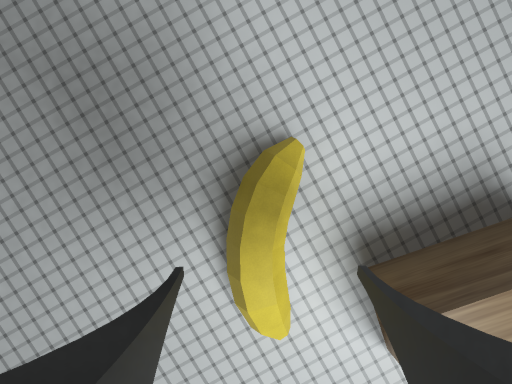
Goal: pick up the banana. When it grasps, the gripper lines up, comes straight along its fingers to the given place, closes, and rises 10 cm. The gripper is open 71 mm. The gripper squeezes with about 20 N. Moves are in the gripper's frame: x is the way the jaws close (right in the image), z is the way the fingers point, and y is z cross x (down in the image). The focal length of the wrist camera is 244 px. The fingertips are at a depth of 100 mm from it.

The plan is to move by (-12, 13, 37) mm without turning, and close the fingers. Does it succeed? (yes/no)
yes

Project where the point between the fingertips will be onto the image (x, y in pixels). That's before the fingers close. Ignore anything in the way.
(245, 247)

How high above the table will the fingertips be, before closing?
11 mm
